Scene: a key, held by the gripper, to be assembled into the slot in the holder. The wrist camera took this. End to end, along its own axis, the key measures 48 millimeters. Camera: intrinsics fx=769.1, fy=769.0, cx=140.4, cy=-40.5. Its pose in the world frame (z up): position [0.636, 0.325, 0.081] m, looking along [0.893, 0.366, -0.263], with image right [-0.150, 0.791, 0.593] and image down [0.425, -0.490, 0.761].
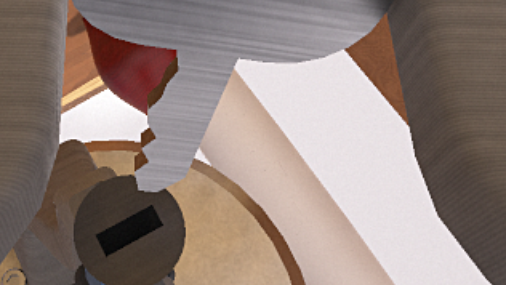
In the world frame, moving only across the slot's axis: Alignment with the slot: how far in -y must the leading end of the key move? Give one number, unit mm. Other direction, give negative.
3.0

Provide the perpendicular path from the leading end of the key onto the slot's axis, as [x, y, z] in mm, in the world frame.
[-0.2, -3.0, 1.2]

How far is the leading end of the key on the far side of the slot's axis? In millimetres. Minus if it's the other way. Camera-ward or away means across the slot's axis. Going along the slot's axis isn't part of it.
2.9

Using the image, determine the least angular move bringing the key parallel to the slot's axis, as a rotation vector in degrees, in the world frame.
[-3, 6, 18]

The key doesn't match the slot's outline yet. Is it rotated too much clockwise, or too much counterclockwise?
It's rotated too much clockwise.

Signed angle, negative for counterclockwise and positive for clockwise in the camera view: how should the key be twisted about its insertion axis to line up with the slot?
-29°

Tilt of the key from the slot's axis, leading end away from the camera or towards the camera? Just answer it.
towards

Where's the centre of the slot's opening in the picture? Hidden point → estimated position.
(129, 230)

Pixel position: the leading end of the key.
(147, 183)

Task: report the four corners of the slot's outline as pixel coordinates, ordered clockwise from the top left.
(95, 235), (152, 204), (163, 225), (106, 257)

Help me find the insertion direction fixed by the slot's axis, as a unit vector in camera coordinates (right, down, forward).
[-0.04, 0.56, 0.83]

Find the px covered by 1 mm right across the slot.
9.1

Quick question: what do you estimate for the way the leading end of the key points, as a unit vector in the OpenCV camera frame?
[-0.22, 0.76, 0.62]

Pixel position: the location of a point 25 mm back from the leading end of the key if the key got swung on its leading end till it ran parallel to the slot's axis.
(162, 80)

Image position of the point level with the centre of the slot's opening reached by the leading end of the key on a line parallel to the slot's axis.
(144, 205)
